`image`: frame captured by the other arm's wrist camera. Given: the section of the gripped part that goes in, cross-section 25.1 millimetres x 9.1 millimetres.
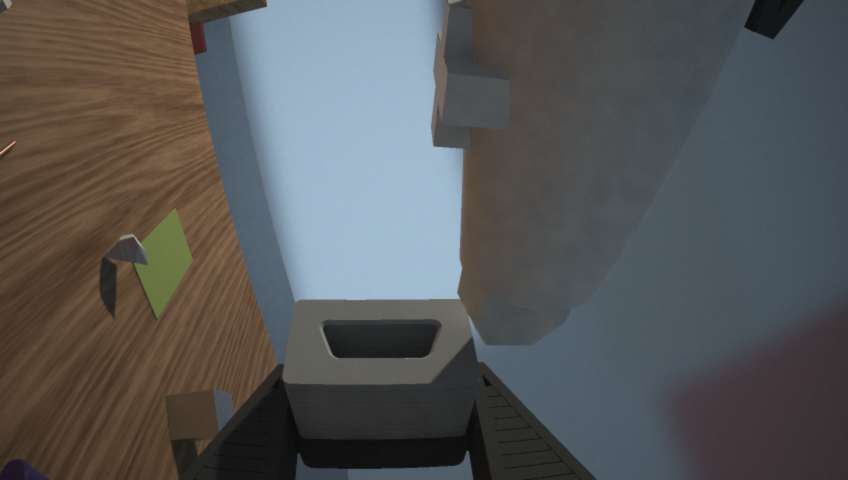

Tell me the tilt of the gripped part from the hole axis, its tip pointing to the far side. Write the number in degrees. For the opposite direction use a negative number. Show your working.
If it were straight, the gripped part would be seen about 43° from end-on
It's seen about 41° from end-on
Its back end leans 43 - 41 = 2° to the near side, so its tip points to the far side
Final answer: 2

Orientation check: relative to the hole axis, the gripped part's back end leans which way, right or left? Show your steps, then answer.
Tip at (508, 336)
50 mm back along its center line: (574, 128)
If it were straight, that would be at (559, 120)
The difference has a component of 13.4 px right
At about 6.21 px/mm, that's 13.4 / 6.21 = 2.2 mm
Its back end leans asin(2.2 / 50) = 3° that way, so its tip points left
Final answer: right

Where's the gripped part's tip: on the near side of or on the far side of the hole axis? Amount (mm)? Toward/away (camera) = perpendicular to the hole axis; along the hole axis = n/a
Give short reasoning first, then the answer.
Tip at (508, 336), hole at (380, 338)
Gap along the axis ≈ 0.6 mm
Pushed straight in, it lands at (507, 337)
Its miss has a component of 17.7 px to the far side
Scale that way ≈ 3.44 px/mm
Offset = 17.7 / 3.44 = 5.1 mm
Final answer: far side, 5.1 mm

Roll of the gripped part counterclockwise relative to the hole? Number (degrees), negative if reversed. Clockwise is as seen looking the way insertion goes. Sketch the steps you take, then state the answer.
Across its tip, its midline runs from (476, 335) to (538, 336)
Matched to the hole, that would run from (476, 336) to (538, 335)
So it's rolled about 2° clockwise
Final answer: -2

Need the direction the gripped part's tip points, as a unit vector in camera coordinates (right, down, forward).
[-0.09, 0.77, 0.63]

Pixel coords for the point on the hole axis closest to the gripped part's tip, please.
(380, 336)
